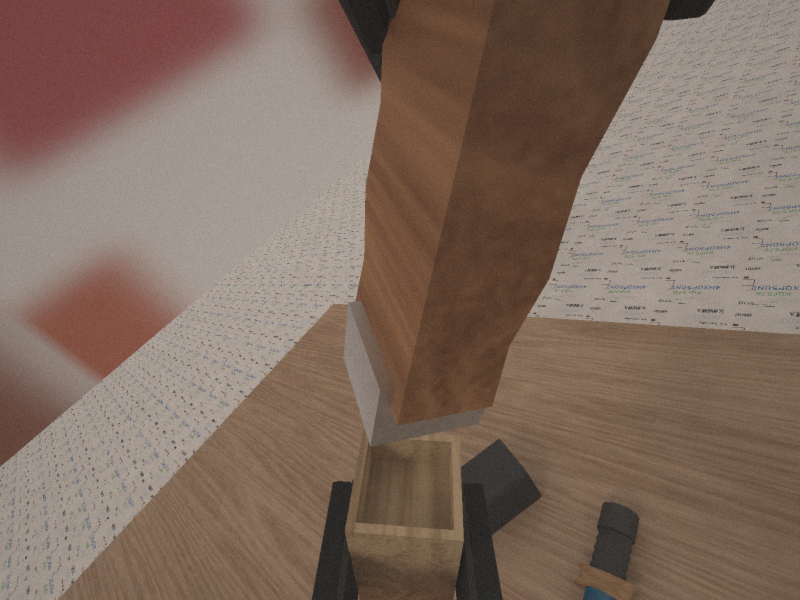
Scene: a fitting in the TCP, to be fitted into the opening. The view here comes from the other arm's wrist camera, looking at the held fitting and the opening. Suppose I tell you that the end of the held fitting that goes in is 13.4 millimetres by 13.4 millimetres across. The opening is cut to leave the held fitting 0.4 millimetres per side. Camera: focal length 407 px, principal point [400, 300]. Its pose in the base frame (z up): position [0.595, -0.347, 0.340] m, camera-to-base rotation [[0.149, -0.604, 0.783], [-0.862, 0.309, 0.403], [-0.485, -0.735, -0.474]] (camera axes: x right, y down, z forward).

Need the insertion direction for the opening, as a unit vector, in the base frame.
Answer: [0.00, 0.48, -0.88]
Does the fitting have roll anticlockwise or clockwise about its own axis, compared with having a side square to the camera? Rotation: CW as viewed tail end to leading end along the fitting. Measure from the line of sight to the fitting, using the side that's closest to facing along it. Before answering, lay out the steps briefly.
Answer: Across its leading end, its midline runs from [357, 400] to [452, 384]
Square to the camera, that would run from [358, 379] to [456, 404]
So it's rolled about 30° anticlockwise
Final answer: anticlockwise
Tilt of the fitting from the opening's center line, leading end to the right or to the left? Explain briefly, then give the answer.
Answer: Leading end at [407, 392]
30 mm back along its center line: [463, 153]
If it were straight, that would be at [404, 149]
The difference has a component of 58.7 px to the right
At about 12.32 px/mm, that's 58.7 / 12.32 = 4.8 mm
Its tail end leans asin(4.8 / 30) = 9° that way, so its leading end points to the left
Final answer: left
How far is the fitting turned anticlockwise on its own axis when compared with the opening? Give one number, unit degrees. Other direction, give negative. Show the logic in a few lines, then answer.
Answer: Across its leading end, its midline runs from [357, 400] to [452, 384]
Matched to the opening, that would run from [357, 384] to [456, 399]
So it's rolled about 23° anticlockwise
Final answer: 23
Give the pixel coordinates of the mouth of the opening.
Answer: [407, 479]
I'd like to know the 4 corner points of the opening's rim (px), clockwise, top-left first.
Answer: [369, 436], [452, 442], [454, 530], [355, 522]
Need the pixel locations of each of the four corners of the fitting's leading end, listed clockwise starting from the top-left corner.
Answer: [346, 362], [434, 350], [473, 424], [371, 446]
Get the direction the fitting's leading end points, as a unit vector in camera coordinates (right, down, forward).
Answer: [-0.14, 0.78, 0.60]
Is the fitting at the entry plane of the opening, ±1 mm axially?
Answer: no
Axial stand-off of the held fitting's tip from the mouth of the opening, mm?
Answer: 20.8 mm
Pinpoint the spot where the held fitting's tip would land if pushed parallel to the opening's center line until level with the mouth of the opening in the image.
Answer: [407, 478]
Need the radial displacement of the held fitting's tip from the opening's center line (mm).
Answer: 0.1 mm
